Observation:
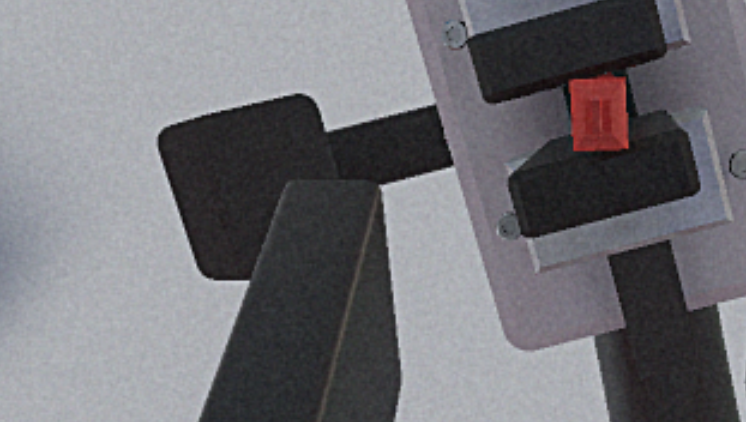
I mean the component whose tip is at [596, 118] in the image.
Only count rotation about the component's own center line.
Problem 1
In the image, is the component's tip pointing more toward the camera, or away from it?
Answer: toward
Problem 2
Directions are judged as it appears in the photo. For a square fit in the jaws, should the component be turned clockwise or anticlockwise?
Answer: anticlockwise
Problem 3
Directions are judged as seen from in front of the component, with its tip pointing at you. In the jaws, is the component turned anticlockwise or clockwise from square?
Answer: clockwise
